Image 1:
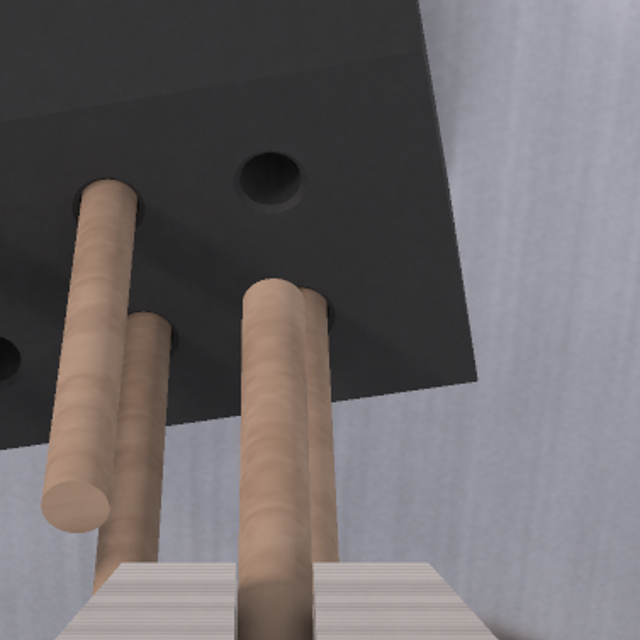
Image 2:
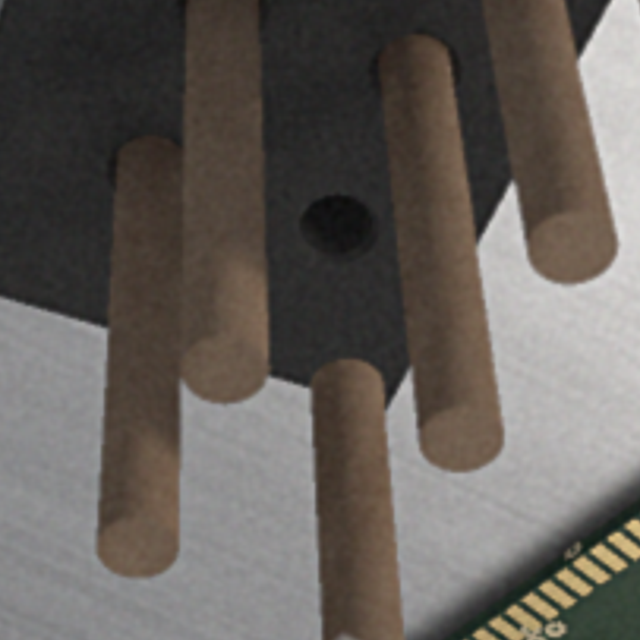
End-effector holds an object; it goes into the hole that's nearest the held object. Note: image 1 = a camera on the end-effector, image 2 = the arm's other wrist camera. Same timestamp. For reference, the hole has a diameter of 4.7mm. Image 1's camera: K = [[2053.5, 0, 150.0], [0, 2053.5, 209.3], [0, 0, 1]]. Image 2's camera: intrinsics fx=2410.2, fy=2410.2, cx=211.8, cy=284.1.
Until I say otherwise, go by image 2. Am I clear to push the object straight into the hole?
Yes. It's lined up and straight, so slide it straight in.

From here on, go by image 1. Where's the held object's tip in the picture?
(273, 304)

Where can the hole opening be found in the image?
(270, 182)

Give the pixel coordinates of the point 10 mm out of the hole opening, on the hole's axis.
(271, 256)

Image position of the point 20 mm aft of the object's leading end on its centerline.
(274, 495)

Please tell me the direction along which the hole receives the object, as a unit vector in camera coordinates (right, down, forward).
[0.04, -0.54, 0.84]

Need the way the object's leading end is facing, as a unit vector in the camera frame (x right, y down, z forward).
[0.05, -0.55, 0.84]

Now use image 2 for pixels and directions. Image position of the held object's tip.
(346, 387)

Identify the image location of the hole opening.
(336, 228)

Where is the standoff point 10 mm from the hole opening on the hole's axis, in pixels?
(343, 324)

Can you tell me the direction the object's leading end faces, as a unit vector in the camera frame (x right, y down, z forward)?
[0.00, -0.60, 0.80]

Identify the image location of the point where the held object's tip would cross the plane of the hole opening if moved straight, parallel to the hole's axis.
(335, 230)

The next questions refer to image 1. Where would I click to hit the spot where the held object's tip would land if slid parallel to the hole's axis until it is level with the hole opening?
(272, 182)
